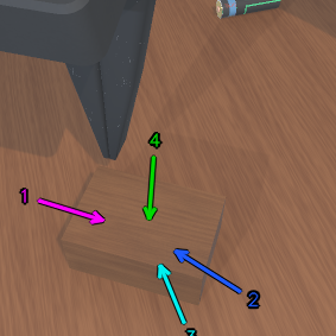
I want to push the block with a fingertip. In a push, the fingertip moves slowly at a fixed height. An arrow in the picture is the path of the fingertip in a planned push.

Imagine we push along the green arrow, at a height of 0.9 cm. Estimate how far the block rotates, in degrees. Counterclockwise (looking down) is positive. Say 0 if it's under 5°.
0
